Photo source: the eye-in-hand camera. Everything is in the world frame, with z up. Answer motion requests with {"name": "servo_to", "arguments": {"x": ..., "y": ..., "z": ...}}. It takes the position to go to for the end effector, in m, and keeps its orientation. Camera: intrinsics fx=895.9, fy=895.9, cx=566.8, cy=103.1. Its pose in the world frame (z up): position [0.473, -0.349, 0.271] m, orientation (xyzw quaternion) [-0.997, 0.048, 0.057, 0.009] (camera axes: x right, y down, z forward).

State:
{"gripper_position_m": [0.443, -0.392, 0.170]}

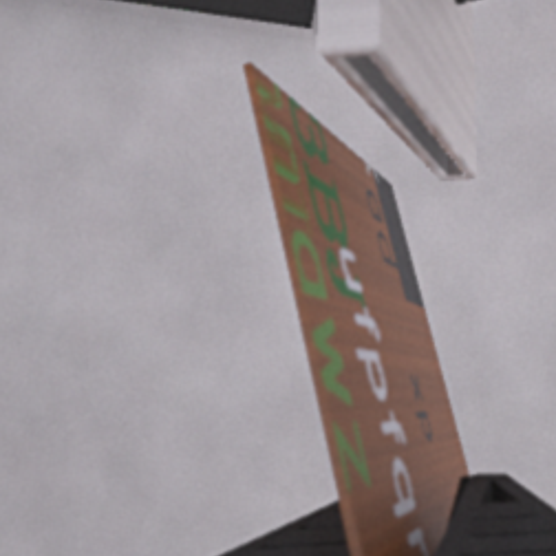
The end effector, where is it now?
[0.443, -0.392, 0.170]
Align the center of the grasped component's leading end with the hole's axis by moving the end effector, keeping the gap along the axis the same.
{"name": "servo_to", "arguments": {"x": 0.453, "y": -0.393, "z": 0.166}}
